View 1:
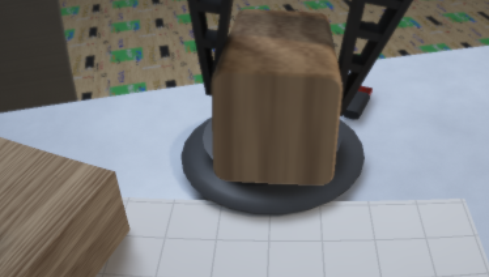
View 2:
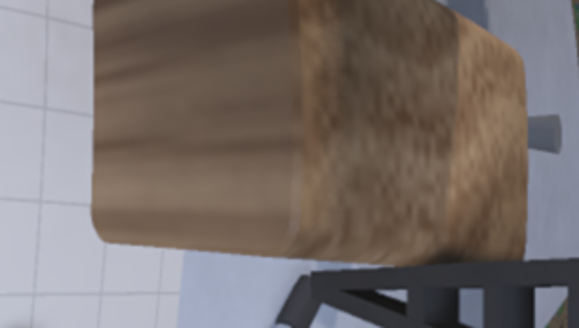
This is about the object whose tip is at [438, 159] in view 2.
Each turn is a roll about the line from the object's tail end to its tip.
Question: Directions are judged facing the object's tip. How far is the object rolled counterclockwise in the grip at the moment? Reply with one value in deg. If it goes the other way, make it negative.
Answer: 7
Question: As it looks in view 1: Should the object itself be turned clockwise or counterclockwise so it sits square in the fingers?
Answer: Clockwise
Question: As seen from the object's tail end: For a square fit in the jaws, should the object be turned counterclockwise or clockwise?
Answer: Counterclockwise
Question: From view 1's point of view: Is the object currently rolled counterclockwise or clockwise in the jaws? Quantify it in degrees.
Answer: 7° counterclockwise
